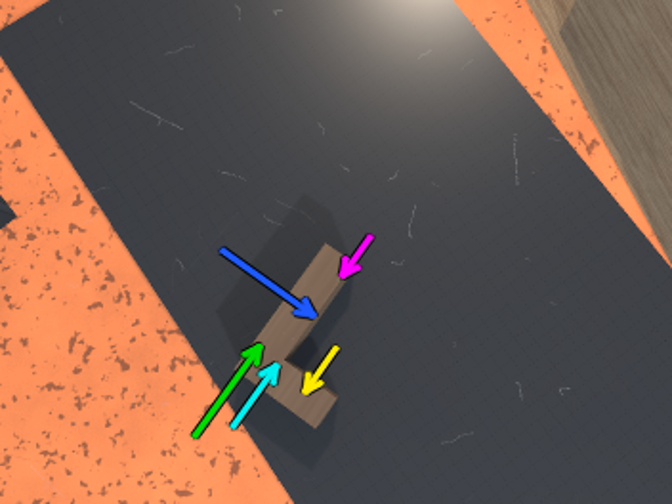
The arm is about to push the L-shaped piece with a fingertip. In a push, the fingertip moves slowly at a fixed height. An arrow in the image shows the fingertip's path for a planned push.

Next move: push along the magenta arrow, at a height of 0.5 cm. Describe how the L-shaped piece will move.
It slides along with almost no turn.
